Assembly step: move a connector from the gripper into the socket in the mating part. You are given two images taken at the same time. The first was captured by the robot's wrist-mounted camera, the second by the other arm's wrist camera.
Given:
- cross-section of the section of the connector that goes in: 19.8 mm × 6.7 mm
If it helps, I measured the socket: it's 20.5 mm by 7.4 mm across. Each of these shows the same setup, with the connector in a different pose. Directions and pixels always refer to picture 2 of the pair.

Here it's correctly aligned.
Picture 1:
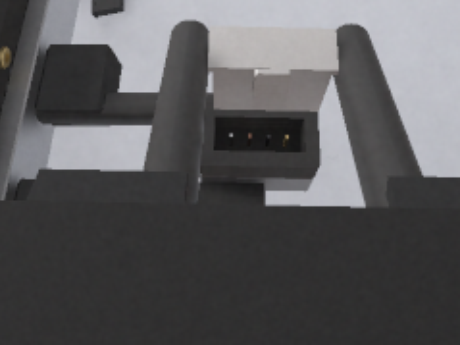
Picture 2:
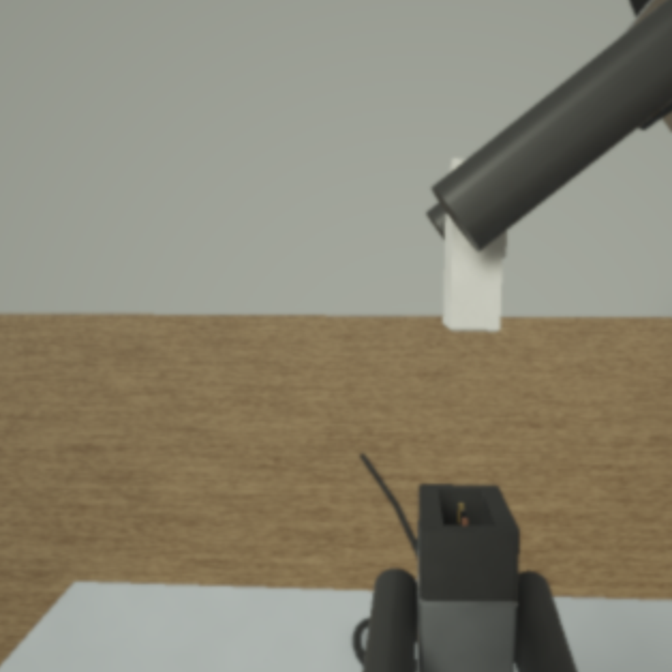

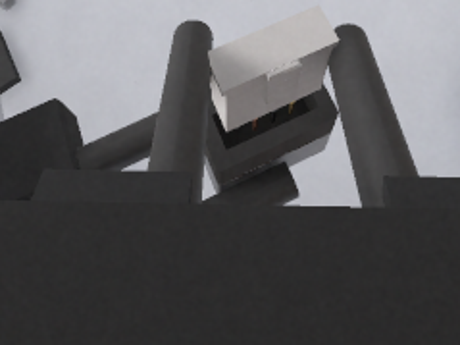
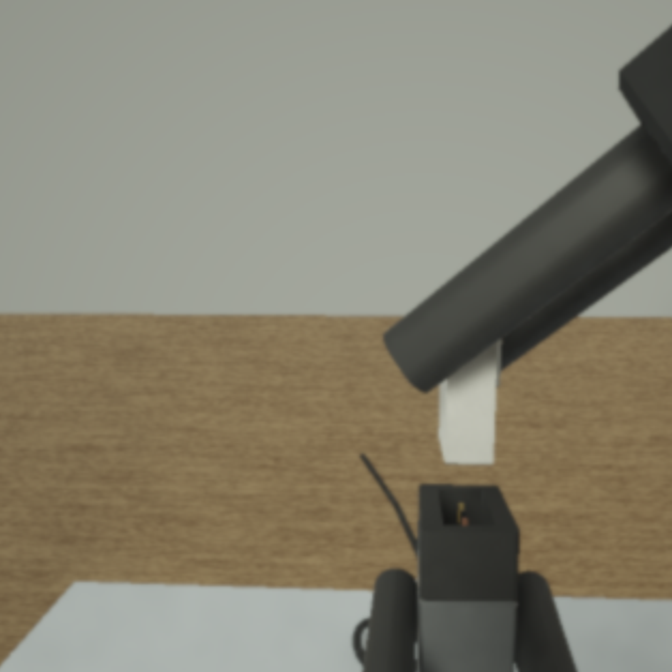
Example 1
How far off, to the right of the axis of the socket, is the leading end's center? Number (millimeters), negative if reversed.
0
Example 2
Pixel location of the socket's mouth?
(464,505)

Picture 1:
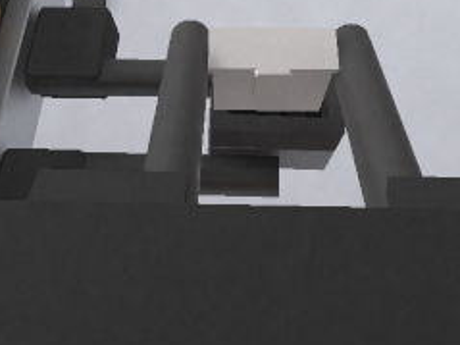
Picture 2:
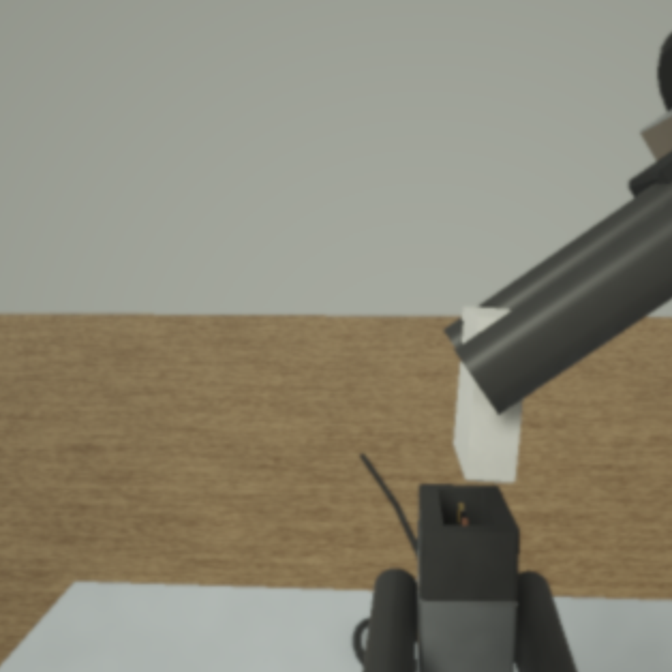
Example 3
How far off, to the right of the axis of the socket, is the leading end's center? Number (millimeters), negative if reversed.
2
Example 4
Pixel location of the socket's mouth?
(464,505)
